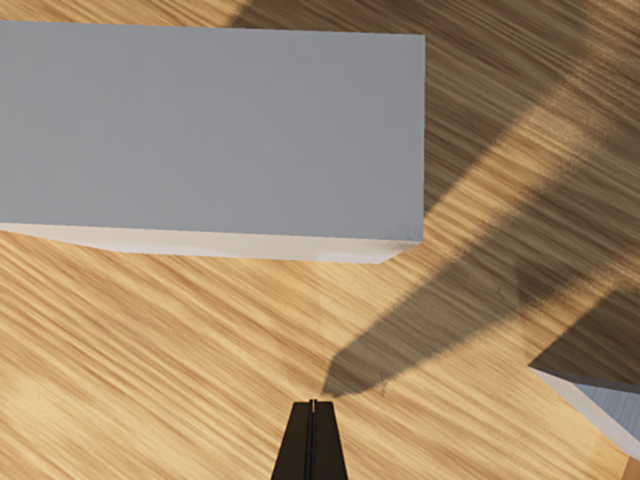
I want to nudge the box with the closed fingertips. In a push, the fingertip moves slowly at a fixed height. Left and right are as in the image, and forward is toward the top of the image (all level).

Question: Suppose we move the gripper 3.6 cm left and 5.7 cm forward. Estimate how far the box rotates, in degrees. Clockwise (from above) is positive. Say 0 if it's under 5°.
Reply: 21
